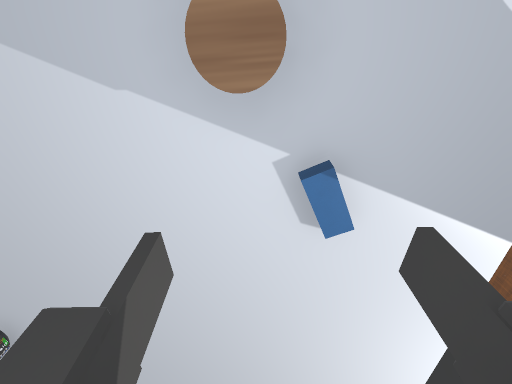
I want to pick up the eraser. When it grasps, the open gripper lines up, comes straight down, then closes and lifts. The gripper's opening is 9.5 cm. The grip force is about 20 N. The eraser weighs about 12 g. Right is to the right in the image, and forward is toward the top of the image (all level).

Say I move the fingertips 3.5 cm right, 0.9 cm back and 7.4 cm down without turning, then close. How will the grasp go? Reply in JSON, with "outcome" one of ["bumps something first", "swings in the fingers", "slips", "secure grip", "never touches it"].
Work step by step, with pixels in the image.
Open fingertips: (256, 184) and (395, 181)
Their height above the table: 0.6 cm
Way in: clear.
The fingers overlap it by 0.6 cm from their tips.
Width at the pads: 2.9 cm
Once gripped, the pads press on it head-on.
Weight: about 12 g
Center of mass: (327, 201), 1.7 cm horizontally from the middle of where it's gripped
The pads can hold that.
Answer: {"outcome": "secure grip"}
